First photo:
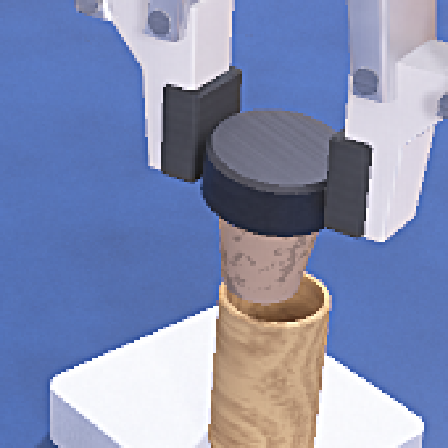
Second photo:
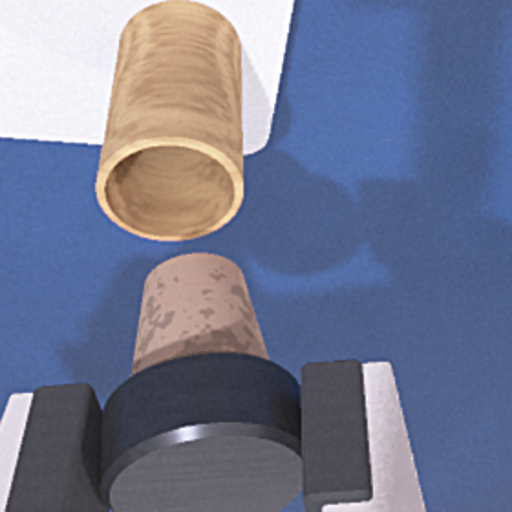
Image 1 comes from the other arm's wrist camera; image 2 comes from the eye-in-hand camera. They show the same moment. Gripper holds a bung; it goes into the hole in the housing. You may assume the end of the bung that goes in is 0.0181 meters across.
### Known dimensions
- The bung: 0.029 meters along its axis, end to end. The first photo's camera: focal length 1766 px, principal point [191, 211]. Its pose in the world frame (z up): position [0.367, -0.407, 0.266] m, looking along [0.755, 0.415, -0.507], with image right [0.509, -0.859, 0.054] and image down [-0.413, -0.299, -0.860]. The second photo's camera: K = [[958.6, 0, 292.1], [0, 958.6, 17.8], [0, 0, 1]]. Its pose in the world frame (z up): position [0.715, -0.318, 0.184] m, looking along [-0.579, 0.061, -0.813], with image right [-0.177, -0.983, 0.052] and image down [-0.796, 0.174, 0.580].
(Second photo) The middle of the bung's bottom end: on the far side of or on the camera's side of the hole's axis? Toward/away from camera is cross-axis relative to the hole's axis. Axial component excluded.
far side
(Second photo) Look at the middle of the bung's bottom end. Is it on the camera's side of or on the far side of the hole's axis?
far side
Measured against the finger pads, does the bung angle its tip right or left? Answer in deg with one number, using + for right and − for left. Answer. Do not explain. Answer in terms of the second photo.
-7.0
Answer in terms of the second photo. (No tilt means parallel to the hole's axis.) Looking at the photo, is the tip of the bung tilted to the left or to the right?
To the left.
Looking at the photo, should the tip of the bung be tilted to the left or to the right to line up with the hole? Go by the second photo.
To the right.
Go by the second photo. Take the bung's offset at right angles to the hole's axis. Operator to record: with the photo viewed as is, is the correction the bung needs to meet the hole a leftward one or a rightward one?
Leftward
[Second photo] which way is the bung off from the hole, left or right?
right
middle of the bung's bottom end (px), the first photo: [260, 279]
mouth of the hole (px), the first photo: [274, 294]
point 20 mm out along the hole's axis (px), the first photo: [283, 201]
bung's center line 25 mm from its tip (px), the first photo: [277, 165]
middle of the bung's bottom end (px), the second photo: [194, 284]
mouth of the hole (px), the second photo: [170, 192]
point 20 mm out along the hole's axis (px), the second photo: [161, 308]
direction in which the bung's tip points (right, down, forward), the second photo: [-0.14, -0.61, 0.78]
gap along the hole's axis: 9.0 mm
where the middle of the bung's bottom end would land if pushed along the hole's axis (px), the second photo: [196, 236]
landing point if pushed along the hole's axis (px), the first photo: [257, 320]
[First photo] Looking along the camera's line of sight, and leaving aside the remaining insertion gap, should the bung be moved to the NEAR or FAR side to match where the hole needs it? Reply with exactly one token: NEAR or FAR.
FAR
